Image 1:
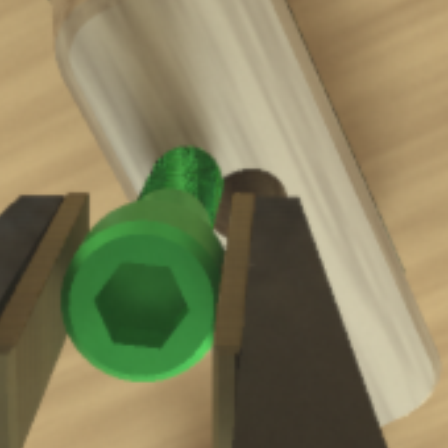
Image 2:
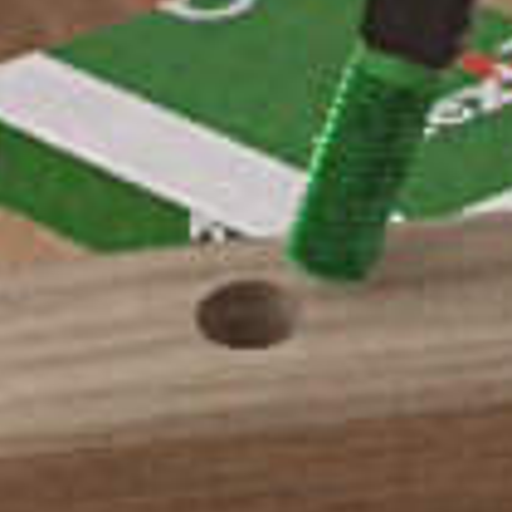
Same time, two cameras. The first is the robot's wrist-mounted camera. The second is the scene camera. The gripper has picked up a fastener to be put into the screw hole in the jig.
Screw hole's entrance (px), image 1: x=246, y=205
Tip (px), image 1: x=187, y=180
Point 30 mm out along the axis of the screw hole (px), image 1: x=306, y=380
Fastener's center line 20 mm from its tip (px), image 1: x=168, y=230
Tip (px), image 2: x=325, y=258
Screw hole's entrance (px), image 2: x=249, y=314
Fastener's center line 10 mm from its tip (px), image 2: x=362, y=160
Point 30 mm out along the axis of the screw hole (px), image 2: x=233, y=27
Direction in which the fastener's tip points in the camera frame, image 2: [-0.22, 0.78, 0.59]
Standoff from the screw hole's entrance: 1.5 mm
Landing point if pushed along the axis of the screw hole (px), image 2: x=325, y=271
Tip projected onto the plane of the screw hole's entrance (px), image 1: x=185, y=173
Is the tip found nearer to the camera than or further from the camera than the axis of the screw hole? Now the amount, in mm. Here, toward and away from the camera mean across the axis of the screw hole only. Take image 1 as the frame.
6.2 mm nearer
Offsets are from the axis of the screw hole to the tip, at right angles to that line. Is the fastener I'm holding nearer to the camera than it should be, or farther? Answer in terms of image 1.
It's nearer than it should be.
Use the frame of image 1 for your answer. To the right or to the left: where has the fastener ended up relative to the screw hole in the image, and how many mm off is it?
To the left, 5.5 mm
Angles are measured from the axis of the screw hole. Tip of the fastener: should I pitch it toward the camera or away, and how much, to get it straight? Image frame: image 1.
Toward, 20°
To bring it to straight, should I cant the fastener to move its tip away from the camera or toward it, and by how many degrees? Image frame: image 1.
Tip toward the camera, 20°
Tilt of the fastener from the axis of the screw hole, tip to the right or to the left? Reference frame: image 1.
Right
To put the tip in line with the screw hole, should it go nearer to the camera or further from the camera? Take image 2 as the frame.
Nearer
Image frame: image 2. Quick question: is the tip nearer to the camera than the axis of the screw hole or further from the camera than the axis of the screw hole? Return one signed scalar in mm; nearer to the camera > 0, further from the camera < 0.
-5.1
